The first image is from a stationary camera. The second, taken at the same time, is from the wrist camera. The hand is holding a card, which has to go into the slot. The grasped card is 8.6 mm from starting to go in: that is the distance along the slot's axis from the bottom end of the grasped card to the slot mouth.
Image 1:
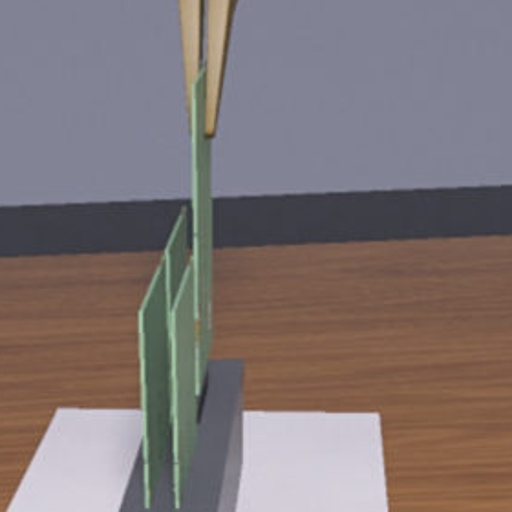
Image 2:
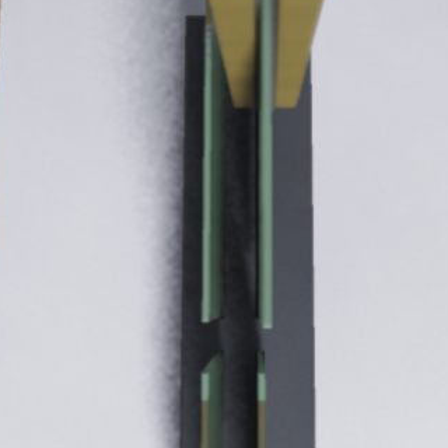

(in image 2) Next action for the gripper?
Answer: It's lined up and straight, so guide it straight in.
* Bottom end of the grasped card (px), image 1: (204, 366)
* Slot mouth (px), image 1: (204, 392)
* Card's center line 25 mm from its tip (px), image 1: (203, 287)
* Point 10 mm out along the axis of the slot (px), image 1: (204, 362)
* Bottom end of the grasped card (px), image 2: (261, 172)
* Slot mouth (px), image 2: (259, 178)
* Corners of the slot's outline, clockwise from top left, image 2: (255, 49), (263, 49), (264, 314), (255, 314)
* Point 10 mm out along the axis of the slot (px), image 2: (260, 171)
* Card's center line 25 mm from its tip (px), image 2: (262, 151)
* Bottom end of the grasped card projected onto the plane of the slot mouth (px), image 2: (261, 178)
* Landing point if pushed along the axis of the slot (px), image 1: (205, 392)
